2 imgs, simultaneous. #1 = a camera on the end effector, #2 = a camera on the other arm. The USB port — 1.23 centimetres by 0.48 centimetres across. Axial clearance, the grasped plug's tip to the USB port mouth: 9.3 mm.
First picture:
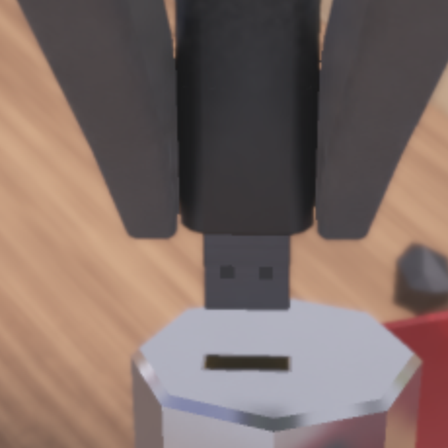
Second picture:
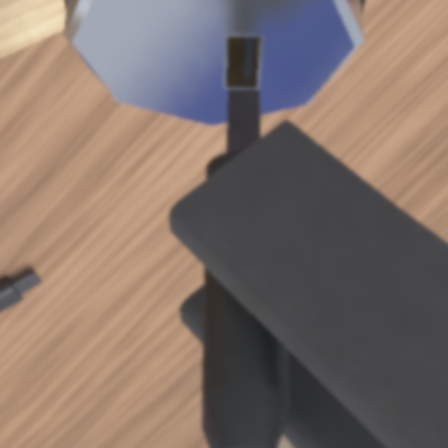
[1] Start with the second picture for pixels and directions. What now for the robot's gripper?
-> It's lined up and straight, so push it straight in.
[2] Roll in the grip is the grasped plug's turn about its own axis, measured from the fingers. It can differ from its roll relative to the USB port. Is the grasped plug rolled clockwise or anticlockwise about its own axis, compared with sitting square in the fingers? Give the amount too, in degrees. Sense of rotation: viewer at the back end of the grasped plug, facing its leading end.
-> Clockwise, 2°
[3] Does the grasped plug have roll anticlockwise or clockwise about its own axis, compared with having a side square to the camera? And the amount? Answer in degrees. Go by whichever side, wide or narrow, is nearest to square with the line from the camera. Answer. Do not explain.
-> Clockwise, 2°
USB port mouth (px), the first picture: (247, 363)
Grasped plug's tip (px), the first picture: (247, 304)
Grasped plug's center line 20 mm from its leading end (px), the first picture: (247, 165)
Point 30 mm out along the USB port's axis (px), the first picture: (247, 160)
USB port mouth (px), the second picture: (242, 63)
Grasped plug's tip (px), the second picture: (242, 114)
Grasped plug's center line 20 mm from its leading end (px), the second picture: (243, 237)
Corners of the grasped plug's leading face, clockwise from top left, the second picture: (227, 88), (260, 88), (256, 138), (226, 137)
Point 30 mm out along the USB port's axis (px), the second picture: (243, 242)
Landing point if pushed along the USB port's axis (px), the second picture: (242, 63)
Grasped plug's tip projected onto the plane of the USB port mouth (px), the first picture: (246, 362)
